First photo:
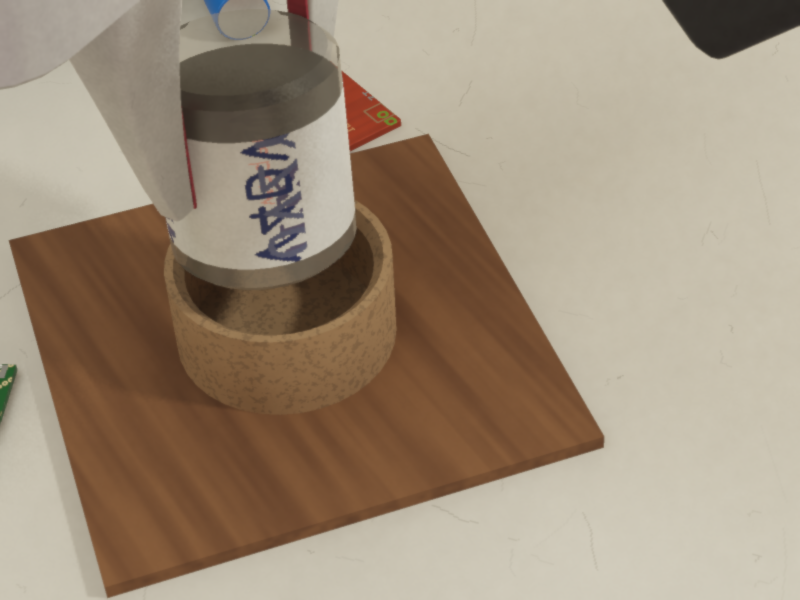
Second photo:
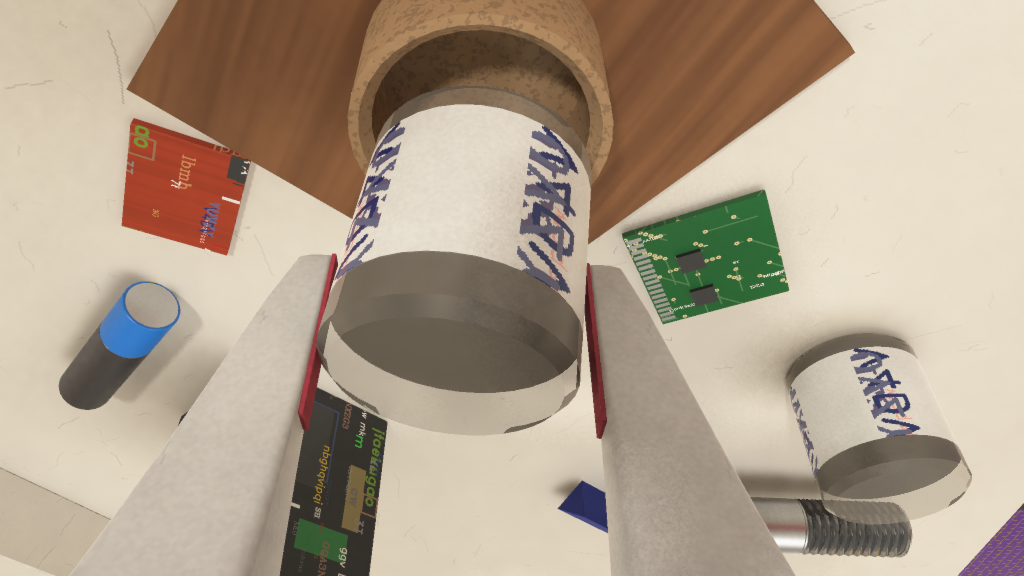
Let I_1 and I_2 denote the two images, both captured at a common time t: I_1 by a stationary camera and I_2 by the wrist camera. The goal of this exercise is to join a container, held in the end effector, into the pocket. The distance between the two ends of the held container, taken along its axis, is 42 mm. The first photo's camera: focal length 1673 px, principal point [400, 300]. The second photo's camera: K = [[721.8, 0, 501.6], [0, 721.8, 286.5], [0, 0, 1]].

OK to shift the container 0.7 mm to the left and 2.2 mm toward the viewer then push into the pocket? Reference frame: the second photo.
Not yet. Tilt the container's rear end 6.1° to the right and 5.7° toward the viewer, pivoting on its leading end. Then make that move, and slide it straight in.
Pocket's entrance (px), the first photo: [278, 259]
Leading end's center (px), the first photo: [264, 240]
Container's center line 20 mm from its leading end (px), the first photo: [252, 153]
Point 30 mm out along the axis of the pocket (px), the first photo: [264, 141]
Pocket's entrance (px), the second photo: [480, 138]
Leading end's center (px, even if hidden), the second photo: [484, 165]
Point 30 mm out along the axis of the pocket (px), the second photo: [476, 266]
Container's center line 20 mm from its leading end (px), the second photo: [467, 257]
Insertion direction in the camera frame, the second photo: [0.00, -0.75, 0.66]
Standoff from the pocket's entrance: 4.5 mm
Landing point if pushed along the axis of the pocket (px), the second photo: [484, 148]
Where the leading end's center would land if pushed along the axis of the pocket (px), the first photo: [266, 257]
